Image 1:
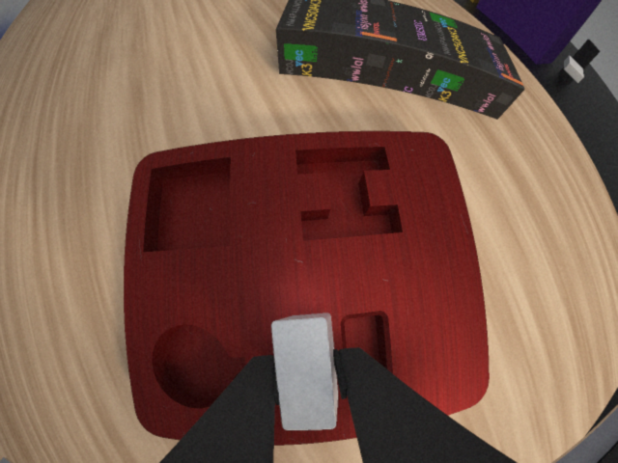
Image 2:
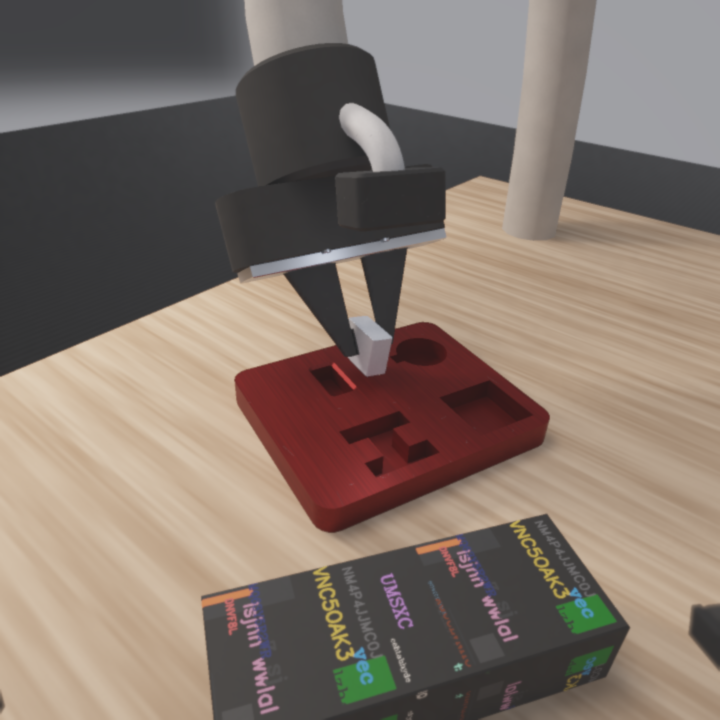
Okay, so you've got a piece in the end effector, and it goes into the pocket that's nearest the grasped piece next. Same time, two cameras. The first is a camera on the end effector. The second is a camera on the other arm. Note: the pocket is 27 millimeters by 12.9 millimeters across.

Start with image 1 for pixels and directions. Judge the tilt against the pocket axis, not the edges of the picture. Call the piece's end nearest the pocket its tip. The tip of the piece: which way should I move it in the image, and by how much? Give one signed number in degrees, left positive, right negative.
8°
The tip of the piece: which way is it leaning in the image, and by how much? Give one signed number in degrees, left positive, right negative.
-8°
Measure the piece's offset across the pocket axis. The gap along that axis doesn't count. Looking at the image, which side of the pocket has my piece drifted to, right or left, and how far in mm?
Left, 18 mm
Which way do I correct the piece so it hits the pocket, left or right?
right
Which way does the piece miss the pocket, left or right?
left
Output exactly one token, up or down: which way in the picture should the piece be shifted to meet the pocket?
down
